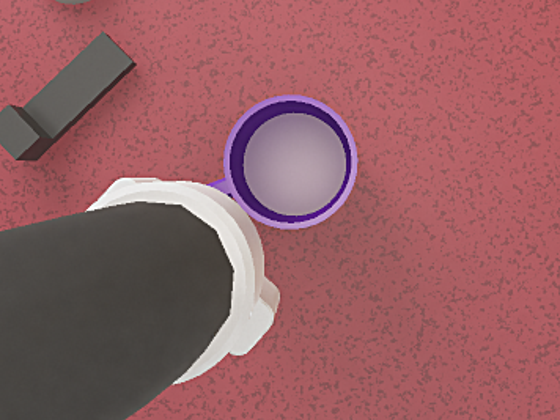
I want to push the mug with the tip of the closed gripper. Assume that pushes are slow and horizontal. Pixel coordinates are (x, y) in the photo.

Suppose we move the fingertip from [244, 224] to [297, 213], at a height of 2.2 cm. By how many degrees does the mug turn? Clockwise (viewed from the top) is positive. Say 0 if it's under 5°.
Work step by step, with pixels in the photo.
In the photo, it goes mostly right.
The center of mass is at [284, 166].
The push's line passes below the center of mass.
Pushing right, below the center of mass, turns it counterclockwise.
Answer: -28
